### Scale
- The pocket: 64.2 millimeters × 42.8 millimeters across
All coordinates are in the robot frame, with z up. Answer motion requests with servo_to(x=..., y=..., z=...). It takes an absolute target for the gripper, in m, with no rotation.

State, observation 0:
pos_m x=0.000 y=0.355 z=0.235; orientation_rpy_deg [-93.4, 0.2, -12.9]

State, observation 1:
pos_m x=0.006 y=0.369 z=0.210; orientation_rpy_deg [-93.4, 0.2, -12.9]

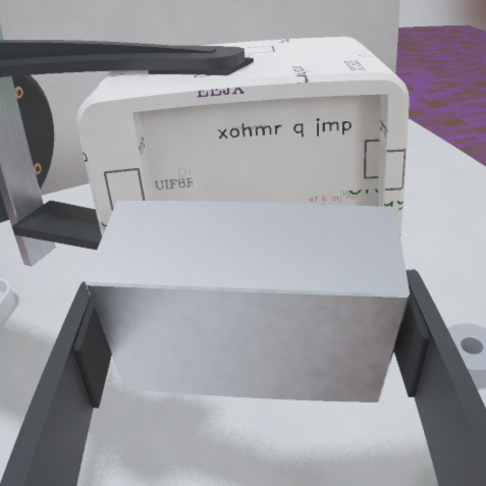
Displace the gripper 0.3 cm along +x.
servo_to(x=0.009, y=0.369, z=0.210)
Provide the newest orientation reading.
[-93.4, 0.2, -12.9]
